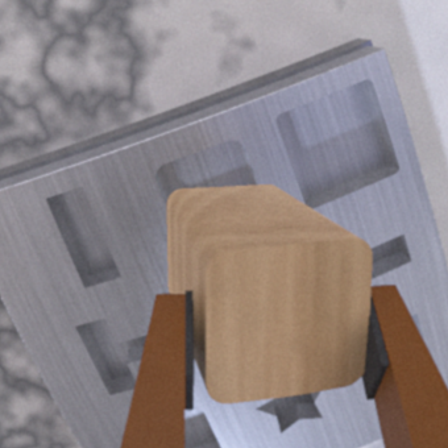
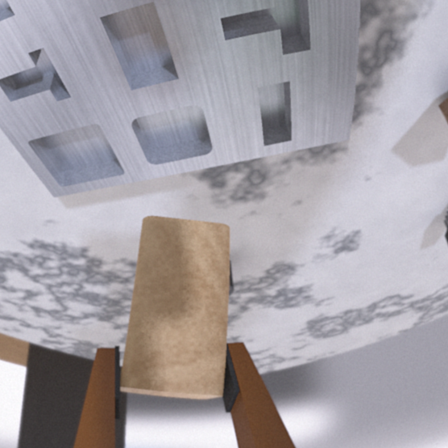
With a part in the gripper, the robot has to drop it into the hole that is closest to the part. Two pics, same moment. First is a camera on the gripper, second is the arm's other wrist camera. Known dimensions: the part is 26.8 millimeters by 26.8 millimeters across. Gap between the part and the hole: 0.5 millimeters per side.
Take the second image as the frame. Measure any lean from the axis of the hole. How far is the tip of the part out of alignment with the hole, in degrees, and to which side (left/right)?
7 degrees, right
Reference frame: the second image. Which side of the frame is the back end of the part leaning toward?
Left
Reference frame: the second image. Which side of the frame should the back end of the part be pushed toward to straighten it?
Right
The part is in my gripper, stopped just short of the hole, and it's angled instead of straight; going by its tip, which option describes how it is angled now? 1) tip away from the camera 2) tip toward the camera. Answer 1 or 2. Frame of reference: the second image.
2
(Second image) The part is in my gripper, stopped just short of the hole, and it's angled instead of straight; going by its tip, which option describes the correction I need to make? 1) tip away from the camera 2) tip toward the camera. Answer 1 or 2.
1
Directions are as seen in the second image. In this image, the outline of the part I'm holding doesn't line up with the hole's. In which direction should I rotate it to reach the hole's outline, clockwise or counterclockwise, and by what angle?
Counterclockwise, 20°.
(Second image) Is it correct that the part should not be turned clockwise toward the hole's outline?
Yes
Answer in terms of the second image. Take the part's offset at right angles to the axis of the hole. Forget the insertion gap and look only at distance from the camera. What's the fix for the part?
Move it toward the camera.
